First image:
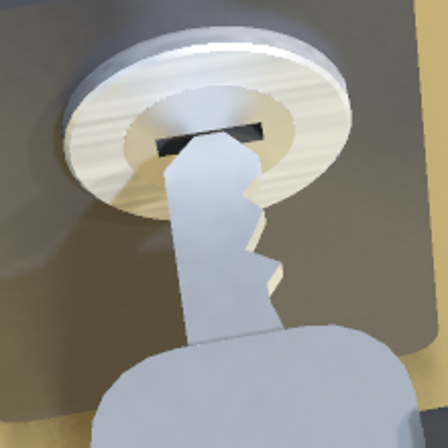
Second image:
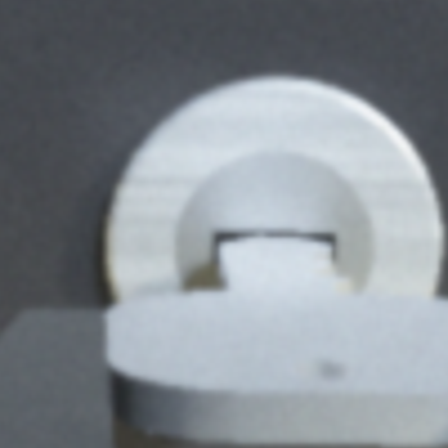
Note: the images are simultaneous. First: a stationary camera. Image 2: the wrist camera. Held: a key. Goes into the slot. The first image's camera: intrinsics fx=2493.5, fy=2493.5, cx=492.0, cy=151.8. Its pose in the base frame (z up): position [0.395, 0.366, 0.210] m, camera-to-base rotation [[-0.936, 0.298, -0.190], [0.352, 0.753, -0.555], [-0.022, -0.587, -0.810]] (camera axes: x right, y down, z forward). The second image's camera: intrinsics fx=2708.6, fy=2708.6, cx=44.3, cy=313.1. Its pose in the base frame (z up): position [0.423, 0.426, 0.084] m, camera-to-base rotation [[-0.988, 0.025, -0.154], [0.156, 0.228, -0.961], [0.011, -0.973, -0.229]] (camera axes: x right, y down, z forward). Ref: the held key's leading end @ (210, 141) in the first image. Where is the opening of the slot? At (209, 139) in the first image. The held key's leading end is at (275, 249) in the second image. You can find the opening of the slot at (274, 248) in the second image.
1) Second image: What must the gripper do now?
It's lined up and straight, so guide it straight in.
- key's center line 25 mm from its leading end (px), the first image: (250, 398)
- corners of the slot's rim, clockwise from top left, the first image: (154, 139), (261, 121), (264, 139), (158, 157)
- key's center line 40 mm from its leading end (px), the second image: (324, 394)
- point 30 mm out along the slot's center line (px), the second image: (308, 350)
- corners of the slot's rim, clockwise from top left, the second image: (213, 230), (337, 232), (335, 266), (212, 264)
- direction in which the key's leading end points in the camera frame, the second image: [0.01, -0.23, 0.97]
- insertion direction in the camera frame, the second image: [0.01, -0.23, 0.97]
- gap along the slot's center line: 0.2 mm
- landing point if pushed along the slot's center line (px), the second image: (275, 249)
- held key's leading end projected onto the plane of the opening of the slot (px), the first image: (210, 139)
